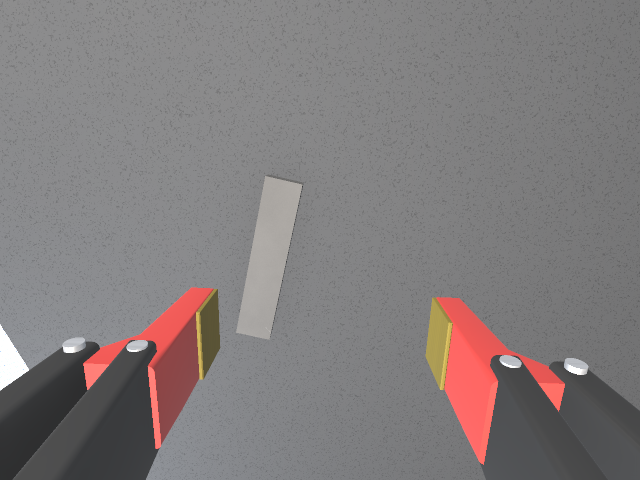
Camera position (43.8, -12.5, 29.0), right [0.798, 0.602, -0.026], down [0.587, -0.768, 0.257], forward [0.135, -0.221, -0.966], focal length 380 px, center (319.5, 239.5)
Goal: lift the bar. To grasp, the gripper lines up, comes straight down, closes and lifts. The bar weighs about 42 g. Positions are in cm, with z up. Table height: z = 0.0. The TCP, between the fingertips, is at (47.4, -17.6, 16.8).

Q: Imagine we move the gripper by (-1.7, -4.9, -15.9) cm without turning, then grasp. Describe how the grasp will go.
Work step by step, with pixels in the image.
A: Open fingertips: (224, 258) and (319, 262)
Their height above the table: 0.9 cm
Way in: clear.
The fingers overlap it by 0.4 cm from their tips.
Width at the pads: 3.1 cm
Once gripped, the pads press on it head-on.
Weight: about 42 g
Center of mass: (268, 260), 0.1 cm horizontally from the middle of where it's gripped
The pads can hold that.
Answer: It's held firmly, and lifts cleanly.

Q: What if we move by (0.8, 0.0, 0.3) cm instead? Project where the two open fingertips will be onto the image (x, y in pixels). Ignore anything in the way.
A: (236, 336) and (449, 345)

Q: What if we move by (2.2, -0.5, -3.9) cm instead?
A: (276, 314) and (436, 320)
